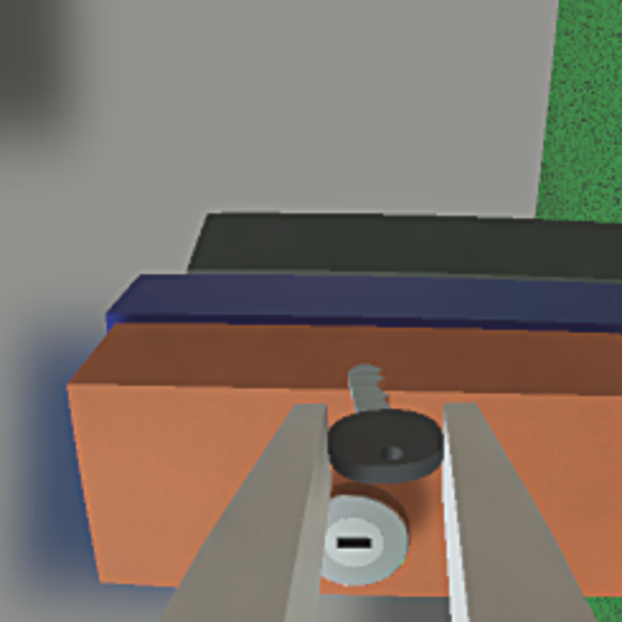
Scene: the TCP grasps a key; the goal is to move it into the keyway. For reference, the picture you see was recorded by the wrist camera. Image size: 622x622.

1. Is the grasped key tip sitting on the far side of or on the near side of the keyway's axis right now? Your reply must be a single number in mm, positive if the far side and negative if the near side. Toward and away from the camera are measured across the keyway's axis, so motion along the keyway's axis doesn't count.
-41.7
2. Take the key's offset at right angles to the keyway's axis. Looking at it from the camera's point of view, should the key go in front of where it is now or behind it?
behind
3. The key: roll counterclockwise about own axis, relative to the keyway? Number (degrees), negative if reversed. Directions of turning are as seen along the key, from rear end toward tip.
+2
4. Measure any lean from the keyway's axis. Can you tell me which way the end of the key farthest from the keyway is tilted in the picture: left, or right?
Right
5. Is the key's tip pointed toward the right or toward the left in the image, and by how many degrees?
Toward the left, 9°
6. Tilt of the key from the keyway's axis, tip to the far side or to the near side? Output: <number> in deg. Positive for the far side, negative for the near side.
0
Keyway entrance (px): (353, 542)
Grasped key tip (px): (363, 369)
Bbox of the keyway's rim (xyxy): [336, 536, 371, 548]
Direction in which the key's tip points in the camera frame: [-0.15, -0.44, 0.89]
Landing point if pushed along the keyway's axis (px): (363, 366)
